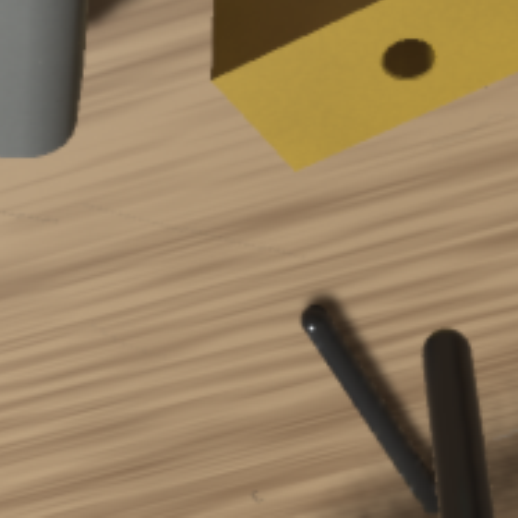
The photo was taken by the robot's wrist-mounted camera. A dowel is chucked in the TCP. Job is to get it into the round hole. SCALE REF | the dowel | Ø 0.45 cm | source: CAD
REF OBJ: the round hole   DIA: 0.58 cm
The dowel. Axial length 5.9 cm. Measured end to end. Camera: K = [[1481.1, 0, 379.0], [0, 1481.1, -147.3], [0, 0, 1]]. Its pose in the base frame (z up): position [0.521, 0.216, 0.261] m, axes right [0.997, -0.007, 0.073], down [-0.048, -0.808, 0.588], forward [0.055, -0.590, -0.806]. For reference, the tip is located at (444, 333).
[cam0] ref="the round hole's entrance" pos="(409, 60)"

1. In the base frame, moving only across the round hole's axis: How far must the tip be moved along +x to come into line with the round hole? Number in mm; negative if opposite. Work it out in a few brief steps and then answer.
Move right ≈ 0.0 mm, along [1.00, 0.10, 0.00]
Move farther from the camera ≈ -0.1 mm, along [0.10, -1.00, 0.00]
x: 0.0 × 1.0 + -0.1 × 0.1 = 0.0 mm
So: 0.0
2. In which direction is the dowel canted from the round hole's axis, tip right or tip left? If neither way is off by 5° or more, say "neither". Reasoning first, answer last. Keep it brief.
Tip at (444, 333)
10 mm back along its center line: (457, 434)
If it were straight, that would be at (457, 434)
The difference has a component of 0.1 px left
At about 11.87 px/mm, that's 0.1 / 11.87 = 0.0 mm
Its rear end leans asin(0.0 / 10) = 0° that way
So: neither
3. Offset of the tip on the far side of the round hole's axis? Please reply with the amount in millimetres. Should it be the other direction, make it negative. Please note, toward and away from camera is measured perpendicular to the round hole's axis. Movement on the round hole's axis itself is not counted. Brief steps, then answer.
Tip at (444, 333), round hole at (409, 60)
Gap along the axis ≈ 34.9 mm
Pushed straight in, it lands at (409, 60)
Its miss has a component of 0.7 px farther from the camera
Scale that way ≈ 6.65 px/mm
Offset = 0.7 / 6.65 = 0.1 mm
So: 0.1
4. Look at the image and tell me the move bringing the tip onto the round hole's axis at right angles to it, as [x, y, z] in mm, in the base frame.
[0.0, 0.1, 0.0]
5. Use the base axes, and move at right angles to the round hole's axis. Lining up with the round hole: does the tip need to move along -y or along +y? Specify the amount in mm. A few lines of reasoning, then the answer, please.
Move right ≈ 0.0 mm, along [1.00, 0.10, 0.00]
Move farther from the camera ≈ -0.1 mm, along [0.10, -1.00, 0.00]
y: 0.0 × 0.1 + -0.1 × -1.0 = 0.1 mm
So: 0.1 mm +y
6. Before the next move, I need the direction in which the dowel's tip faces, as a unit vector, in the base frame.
[0.00, 0.00, -1.00]
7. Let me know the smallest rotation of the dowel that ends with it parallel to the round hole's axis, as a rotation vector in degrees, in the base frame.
[0, 0, 0]
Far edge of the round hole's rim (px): (411, 78)
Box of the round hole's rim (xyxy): [383, 40, 435, 79]
